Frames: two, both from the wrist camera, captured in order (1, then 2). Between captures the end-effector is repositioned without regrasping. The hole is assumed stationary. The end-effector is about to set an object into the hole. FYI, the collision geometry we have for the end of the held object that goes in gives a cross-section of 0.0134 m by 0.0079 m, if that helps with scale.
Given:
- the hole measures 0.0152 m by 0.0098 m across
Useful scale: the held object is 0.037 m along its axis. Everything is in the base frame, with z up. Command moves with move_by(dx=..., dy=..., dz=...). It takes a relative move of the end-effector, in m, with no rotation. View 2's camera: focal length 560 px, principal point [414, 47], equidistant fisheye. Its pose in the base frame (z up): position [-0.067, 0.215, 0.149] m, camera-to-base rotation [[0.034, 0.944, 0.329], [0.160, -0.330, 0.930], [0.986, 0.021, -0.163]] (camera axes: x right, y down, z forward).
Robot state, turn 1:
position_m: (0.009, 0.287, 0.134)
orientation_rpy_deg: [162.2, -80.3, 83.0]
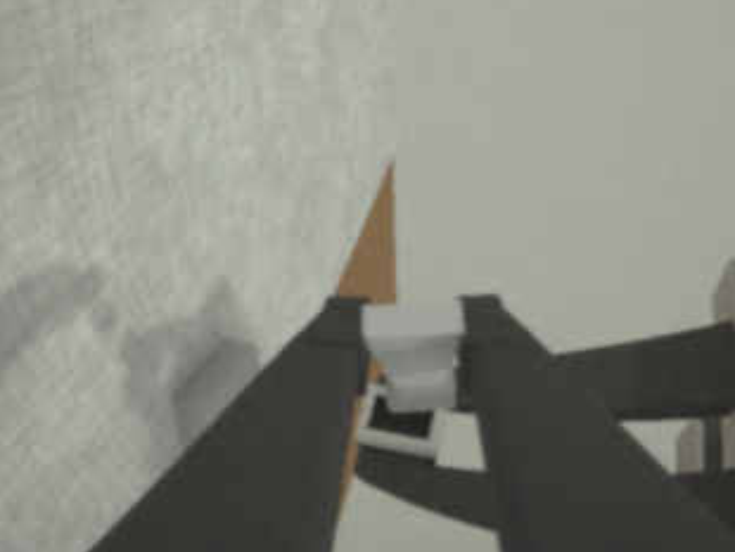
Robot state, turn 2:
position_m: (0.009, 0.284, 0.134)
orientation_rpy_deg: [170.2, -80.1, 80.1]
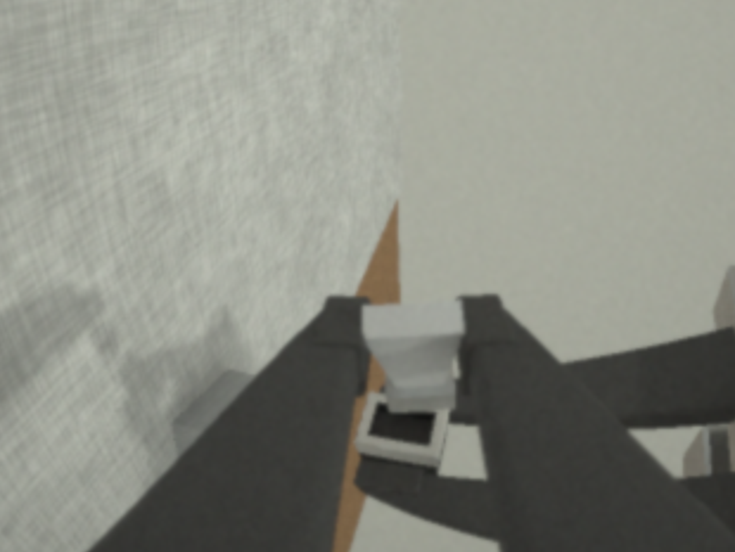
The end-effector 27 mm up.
move_by(dx=0.000, dy=0.000, dz=0.027)

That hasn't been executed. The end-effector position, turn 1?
(0.009, 0.287, 0.134)
